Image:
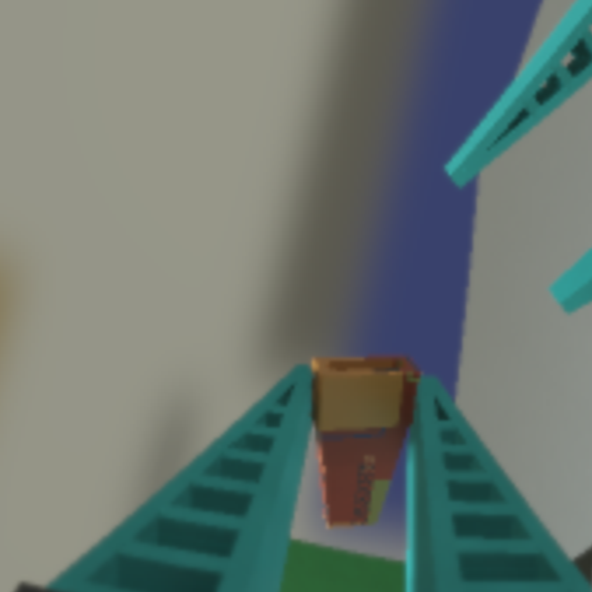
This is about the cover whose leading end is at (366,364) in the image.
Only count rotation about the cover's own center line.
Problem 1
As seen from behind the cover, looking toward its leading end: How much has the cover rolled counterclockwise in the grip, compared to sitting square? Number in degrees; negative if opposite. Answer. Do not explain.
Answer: -18
